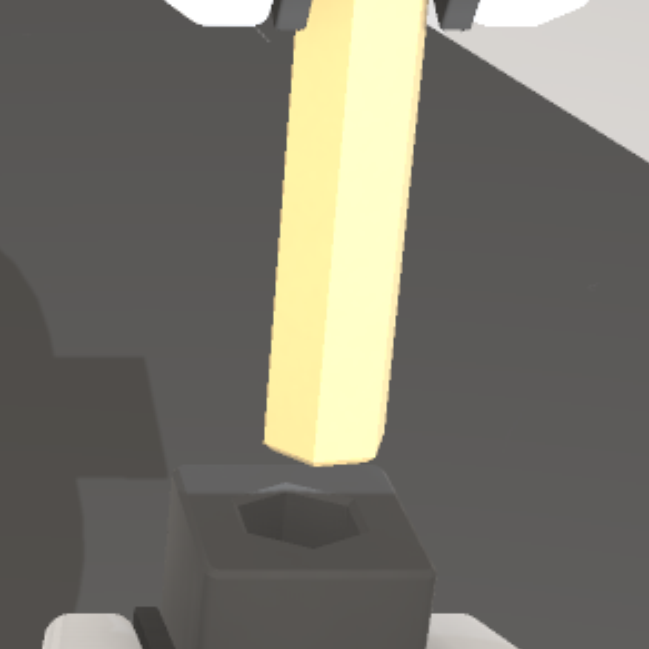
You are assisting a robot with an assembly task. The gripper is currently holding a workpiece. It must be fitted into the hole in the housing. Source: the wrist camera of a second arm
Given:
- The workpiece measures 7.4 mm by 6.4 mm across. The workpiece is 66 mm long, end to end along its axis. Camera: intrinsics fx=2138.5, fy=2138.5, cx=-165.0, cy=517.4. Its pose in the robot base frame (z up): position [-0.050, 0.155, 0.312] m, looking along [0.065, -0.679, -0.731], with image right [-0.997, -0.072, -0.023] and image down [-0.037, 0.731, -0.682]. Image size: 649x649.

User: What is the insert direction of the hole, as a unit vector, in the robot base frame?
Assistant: [0.00, 0.34, -0.94]

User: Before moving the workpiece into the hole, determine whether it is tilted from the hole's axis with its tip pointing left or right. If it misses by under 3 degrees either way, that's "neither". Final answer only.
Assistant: neither

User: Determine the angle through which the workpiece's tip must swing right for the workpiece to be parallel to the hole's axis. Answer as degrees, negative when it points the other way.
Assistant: -1.3

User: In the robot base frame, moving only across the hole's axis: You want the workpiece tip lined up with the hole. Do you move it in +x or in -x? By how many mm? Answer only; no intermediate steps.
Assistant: +x, 0.2 mm

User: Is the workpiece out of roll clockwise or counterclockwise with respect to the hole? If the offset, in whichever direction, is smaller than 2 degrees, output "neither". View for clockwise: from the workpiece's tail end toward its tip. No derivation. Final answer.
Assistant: Clockwise

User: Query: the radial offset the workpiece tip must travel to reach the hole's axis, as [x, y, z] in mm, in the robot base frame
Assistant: [0.2, -4.1, -1.5]
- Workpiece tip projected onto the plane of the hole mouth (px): (311, 547)
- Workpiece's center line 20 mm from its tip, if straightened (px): (361, 116)
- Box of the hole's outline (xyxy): [239, 487, 360, 543]
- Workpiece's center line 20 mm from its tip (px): (353, 114)
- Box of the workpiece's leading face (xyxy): [274, 426, 372, 466]
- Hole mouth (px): (299, 514)
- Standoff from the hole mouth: 6.8 mm

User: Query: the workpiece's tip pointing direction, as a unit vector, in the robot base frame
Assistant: [-0.02, 0.35, -0.93]

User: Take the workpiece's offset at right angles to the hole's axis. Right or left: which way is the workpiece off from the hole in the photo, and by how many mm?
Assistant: Right, 1.0 mm

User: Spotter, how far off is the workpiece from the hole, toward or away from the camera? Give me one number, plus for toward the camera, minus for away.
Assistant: +4.3 mm

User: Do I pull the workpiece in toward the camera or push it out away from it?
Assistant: Push it out away from the camera, 4.3 mm.
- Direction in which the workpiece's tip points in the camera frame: [0.02, 0.90, 0.44]
